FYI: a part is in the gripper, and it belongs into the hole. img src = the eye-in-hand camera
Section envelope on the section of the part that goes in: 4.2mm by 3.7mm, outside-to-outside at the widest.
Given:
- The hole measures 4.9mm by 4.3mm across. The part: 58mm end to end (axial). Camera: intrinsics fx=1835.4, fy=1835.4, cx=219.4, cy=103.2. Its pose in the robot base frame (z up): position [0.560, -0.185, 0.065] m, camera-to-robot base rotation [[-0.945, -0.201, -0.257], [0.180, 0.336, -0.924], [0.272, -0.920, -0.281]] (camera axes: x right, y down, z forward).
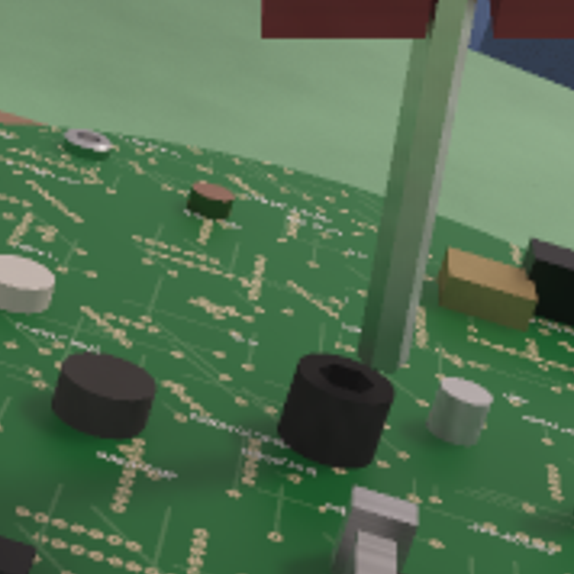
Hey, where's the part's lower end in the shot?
(381, 360)
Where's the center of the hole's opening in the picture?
(346, 377)
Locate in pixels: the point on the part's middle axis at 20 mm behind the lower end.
(422, 142)
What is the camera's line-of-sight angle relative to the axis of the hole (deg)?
66.7
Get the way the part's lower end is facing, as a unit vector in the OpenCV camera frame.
[-0.12, 0.90, 0.42]
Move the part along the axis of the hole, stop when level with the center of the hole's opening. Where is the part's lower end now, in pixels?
(372, 389)
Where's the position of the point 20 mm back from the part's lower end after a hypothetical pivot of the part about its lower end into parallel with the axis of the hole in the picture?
(457, 136)
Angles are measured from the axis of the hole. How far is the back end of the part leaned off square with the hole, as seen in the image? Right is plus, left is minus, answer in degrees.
-7.0°
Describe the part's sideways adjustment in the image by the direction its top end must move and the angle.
Right, 7.0°
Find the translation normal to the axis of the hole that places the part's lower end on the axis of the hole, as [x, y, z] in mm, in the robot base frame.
[1.9, -1.3, 0.0]
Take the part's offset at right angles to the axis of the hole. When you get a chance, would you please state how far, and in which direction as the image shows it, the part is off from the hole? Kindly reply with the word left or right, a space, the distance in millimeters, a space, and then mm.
right 2.3 mm
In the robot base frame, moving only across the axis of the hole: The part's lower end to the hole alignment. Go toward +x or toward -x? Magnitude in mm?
1.9 mm +x
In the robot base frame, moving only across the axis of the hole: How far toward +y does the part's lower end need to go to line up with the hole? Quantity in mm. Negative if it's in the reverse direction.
-1.3
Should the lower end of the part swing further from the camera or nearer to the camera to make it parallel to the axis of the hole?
nearer
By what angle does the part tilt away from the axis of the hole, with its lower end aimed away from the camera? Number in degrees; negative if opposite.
9.8
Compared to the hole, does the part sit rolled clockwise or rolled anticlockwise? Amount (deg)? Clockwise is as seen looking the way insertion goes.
Hard to tell from this view: somewhere between 18.0° clockwise and 12.0° anticlockwise. A closer look or another angle would help.
